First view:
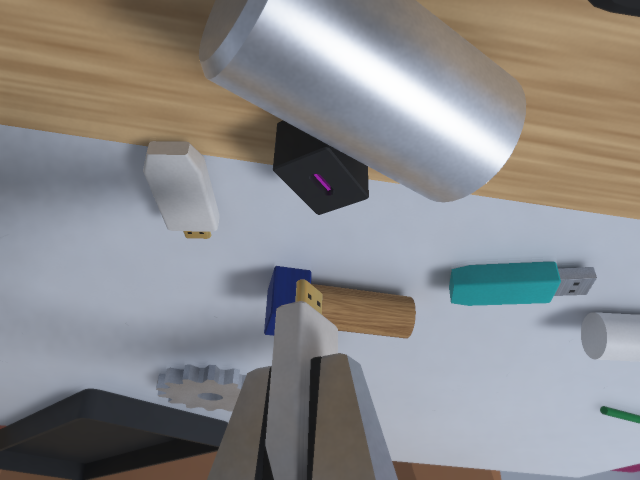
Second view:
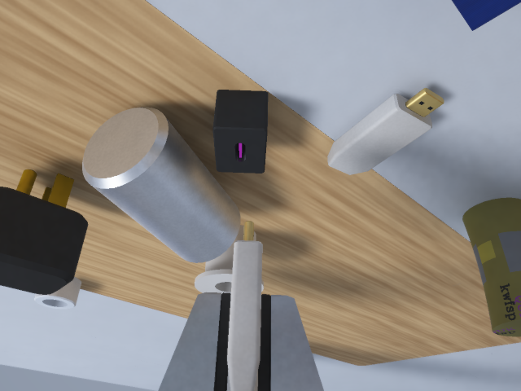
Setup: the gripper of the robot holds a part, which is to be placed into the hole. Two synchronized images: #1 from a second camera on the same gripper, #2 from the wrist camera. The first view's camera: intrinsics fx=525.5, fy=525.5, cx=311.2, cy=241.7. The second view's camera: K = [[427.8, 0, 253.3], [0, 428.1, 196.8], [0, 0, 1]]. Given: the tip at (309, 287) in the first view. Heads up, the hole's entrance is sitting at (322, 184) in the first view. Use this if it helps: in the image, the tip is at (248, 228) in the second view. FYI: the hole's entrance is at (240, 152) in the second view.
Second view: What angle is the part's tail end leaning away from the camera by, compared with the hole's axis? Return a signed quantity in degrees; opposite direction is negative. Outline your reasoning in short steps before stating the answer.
If it were straight, the part would be seen about 62° from end-on
It's seen about 62° from end-on
Its tail end leans 62 - 62 = 0°
So: 0
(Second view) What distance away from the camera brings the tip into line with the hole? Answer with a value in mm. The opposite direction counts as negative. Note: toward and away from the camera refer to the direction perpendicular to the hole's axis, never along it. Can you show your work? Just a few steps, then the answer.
The second view: tip at (248, 228), hole at (240, 152)
The first view: tip at (309, 287), hole at (322, 184)
Let g be the gap along the axis, d the offset away from the second view's camera, and s the offset to the right in the second view
s ≈ 3.4 mm
In the second view it looks 19.0 mm out along the axis: 0.79 g + 0.62 d - 0.01 s = 19.0
In the first view it looks 21.9 mm out along the axis: 0.77 g - 0.55 d + 0.32 s = 21.9
Solving: g = 25.6 mm, d = -2.0 mm
So: +2.0
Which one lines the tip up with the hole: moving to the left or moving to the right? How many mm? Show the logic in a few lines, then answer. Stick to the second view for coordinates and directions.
Tip at (248, 228), hole at (240, 152)
Gap along the axis ≈ 25.6 mm
Pushed straight in, it lands at (252, 149)
Its miss has a component of 11.7 px to the right
Scale that way ≈ 3.45 px/mm
Offset = 11.7 / 3.45 = 3.4 mm
So: 3.4 mm left
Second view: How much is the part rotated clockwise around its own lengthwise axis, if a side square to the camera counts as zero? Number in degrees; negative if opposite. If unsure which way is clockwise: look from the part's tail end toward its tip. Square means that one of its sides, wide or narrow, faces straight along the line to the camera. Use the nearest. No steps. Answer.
0
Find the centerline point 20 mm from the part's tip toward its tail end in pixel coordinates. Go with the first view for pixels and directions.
(305, 379)
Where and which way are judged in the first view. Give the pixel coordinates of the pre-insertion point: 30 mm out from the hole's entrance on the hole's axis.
(319, 299)
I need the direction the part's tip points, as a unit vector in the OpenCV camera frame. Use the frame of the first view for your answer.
[0.04, -0.83, 0.55]
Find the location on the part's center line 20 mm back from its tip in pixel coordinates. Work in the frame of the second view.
(245, 304)
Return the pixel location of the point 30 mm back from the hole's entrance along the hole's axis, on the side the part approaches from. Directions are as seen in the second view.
(234, 245)
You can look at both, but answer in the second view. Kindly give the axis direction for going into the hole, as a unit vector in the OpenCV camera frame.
[0.03, -0.84, 0.54]
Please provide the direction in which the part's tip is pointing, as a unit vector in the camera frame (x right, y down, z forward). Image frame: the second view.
[0.03, -0.85, 0.53]
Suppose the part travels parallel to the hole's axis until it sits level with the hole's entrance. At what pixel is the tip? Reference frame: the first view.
(313, 193)
